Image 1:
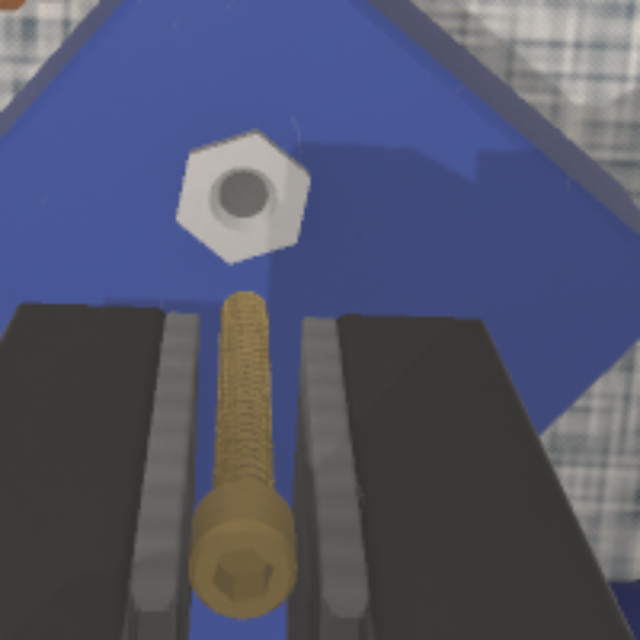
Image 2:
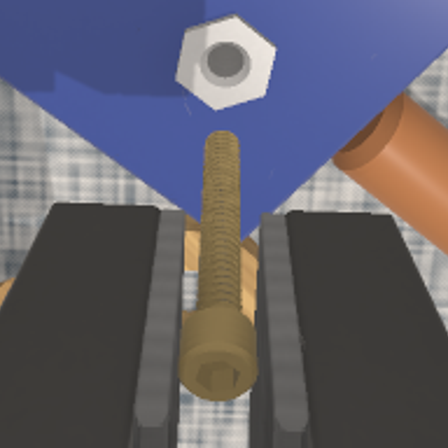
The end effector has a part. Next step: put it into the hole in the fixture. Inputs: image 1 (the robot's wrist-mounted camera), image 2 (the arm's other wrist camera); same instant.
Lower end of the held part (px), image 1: (244, 311)
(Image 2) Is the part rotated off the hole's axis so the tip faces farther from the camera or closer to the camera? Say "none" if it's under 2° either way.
Closer
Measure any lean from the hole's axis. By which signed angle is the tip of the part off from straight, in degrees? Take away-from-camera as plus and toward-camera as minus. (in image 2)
-3°
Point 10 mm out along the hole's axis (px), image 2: (225, 105)
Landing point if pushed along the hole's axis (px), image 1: (247, 203)
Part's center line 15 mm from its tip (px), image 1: (243, 430)
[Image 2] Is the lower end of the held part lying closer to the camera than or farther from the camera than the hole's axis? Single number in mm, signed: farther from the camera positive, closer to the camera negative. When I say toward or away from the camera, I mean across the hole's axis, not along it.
-0.5
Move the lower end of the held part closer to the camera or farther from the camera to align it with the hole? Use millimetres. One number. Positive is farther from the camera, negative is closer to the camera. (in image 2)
+0.5
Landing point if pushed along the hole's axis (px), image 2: (222, 61)
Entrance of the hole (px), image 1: (243, 199)
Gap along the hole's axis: 18.3 mm
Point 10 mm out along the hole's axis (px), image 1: (241, 252)
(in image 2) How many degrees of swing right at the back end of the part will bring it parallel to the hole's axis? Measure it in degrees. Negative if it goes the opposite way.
+1
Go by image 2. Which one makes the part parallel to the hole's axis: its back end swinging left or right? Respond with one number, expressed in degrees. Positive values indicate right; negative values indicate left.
+1
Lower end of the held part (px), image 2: (222, 143)
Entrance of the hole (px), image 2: (225, 64)
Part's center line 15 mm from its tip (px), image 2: (220, 250)
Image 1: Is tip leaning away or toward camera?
away
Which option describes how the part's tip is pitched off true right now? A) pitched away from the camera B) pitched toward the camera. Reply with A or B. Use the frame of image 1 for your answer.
A
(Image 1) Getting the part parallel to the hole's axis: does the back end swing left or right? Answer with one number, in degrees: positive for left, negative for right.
0
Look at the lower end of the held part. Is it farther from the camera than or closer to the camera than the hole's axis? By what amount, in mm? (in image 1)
0.4 mm farther
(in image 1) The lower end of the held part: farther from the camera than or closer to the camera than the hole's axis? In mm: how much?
0.4 mm farther
